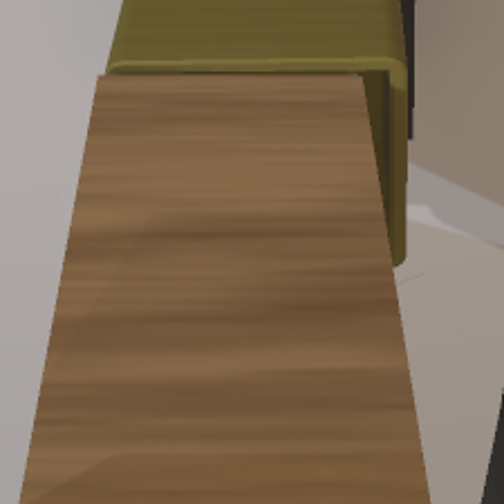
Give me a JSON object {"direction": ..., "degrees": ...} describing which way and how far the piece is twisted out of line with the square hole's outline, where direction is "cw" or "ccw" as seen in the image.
{"direction": "cw", "degrees": 4}
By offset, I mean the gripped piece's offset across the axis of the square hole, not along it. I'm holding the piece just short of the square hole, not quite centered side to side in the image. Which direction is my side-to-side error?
Leftward.
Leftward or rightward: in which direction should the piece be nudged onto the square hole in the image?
Rightward
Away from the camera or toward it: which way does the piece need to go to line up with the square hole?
away
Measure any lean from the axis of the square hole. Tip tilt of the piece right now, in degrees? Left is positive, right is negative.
+3°
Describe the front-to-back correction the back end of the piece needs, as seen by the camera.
Leaning away from the camera
